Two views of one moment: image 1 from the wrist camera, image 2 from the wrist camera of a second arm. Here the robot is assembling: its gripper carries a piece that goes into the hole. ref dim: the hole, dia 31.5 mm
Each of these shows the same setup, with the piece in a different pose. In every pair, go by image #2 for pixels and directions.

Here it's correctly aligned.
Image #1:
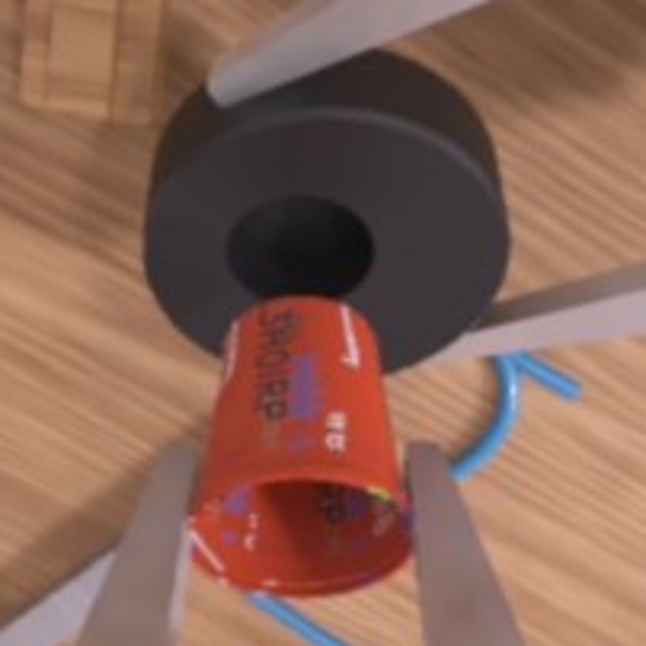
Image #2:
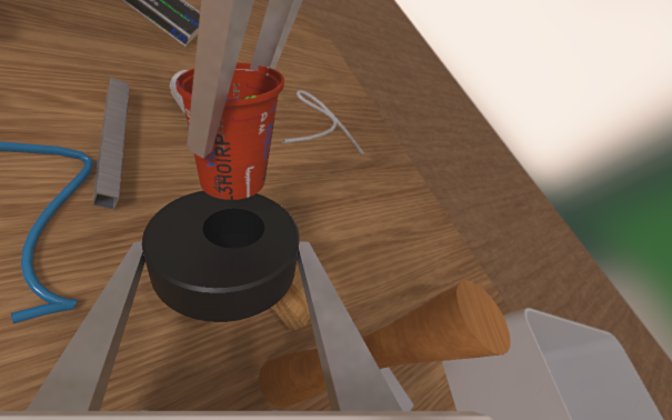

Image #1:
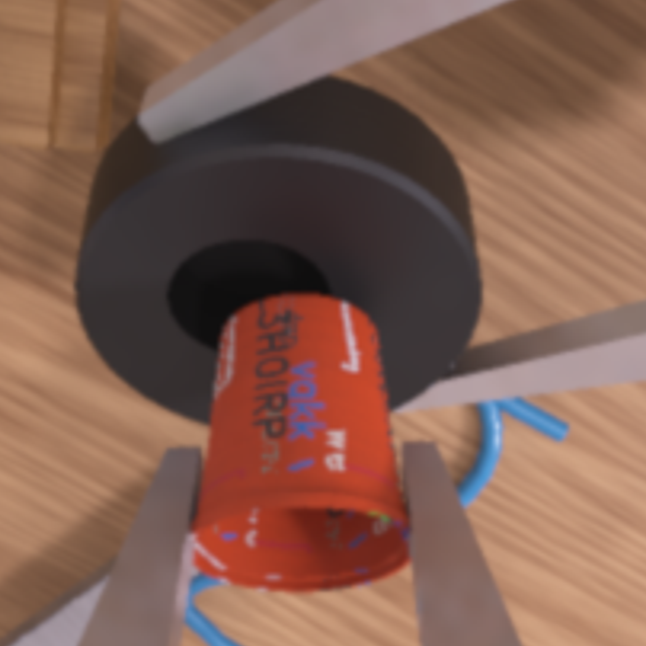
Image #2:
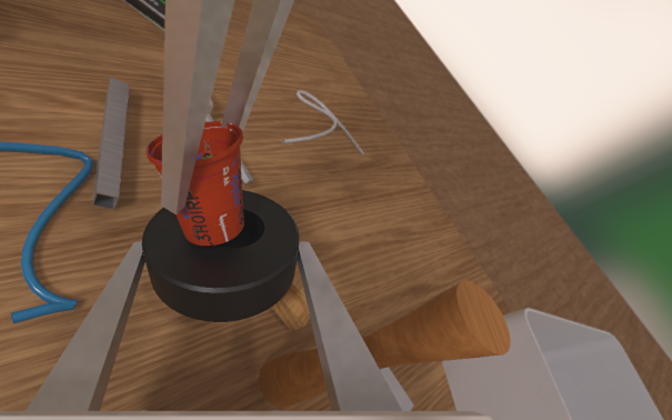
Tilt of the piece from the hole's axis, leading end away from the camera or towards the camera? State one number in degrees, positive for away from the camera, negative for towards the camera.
-4
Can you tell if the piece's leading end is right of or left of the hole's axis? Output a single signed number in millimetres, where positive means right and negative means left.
-9.7
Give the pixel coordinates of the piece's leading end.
(214, 226)
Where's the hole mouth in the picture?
(233, 227)
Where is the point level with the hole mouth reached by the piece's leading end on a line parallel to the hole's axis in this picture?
(214, 234)

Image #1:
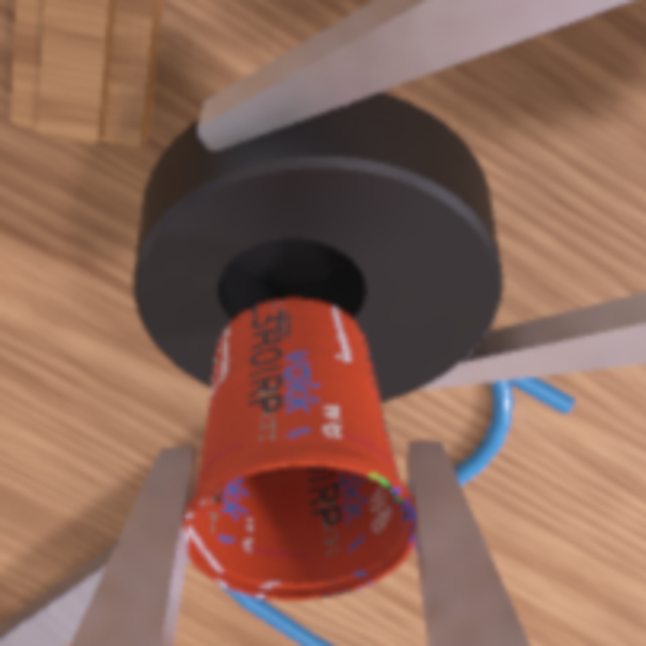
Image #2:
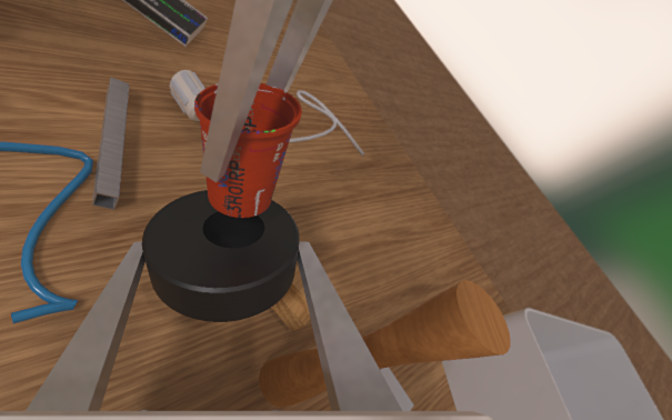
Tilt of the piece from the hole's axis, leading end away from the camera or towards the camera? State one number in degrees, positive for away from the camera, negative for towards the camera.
5
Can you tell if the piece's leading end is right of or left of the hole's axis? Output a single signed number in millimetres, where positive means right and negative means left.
3.2
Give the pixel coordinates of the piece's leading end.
(239, 195)
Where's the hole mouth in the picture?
(233, 227)
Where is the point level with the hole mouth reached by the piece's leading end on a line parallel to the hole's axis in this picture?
(240, 229)
